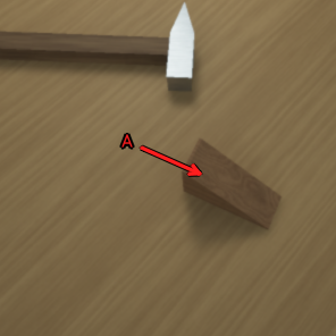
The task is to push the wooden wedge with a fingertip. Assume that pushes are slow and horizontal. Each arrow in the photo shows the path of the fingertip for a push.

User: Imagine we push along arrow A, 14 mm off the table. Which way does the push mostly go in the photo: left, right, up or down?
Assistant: right

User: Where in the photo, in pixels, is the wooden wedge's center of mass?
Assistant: (221, 182)

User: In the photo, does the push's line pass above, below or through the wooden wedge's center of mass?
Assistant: Through it

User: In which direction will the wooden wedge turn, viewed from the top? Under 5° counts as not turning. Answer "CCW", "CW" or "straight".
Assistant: straight
